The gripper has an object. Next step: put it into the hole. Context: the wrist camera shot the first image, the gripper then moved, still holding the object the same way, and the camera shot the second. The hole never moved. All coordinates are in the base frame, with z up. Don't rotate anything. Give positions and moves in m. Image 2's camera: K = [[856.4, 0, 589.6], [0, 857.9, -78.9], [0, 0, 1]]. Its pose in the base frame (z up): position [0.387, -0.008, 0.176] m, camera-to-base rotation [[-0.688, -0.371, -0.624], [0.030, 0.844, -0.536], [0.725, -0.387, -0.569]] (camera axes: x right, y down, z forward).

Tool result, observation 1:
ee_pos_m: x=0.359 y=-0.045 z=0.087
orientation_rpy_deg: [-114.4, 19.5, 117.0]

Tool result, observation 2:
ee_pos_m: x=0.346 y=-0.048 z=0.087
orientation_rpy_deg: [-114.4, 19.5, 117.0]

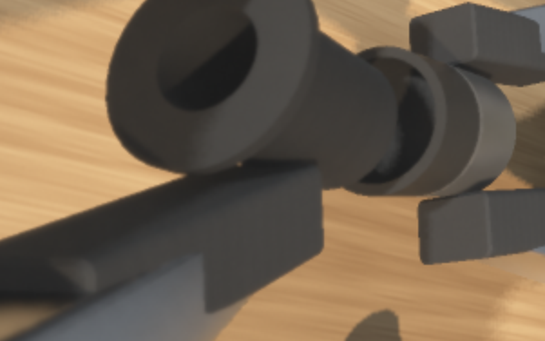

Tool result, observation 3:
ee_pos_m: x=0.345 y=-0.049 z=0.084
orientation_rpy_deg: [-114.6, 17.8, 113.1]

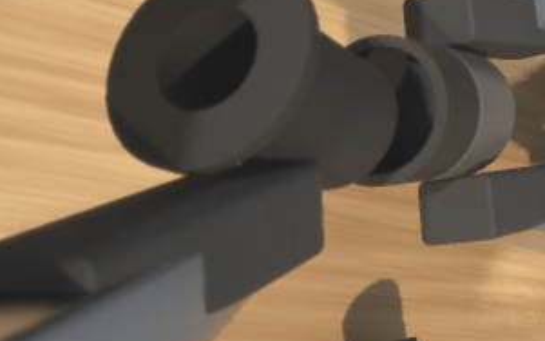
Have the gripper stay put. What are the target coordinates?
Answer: x=0.345 y=-0.049 z=0.084
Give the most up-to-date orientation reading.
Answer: [-114.6, 17.8, 113.1]
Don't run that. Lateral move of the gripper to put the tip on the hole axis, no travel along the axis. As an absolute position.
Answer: x=0.345 y=-0.051 z=0.086
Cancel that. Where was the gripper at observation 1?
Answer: x=0.359 y=-0.045 z=0.087
